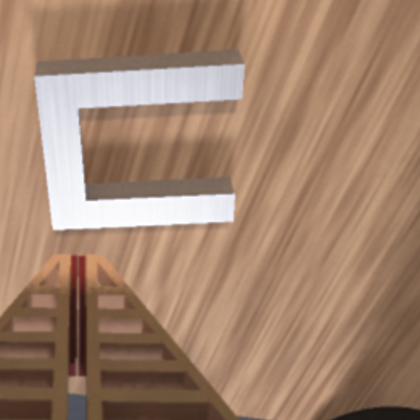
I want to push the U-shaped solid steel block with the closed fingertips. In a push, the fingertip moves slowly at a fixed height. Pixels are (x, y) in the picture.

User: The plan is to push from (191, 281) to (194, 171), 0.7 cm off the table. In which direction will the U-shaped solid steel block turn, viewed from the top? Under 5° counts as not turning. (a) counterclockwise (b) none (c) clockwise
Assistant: a
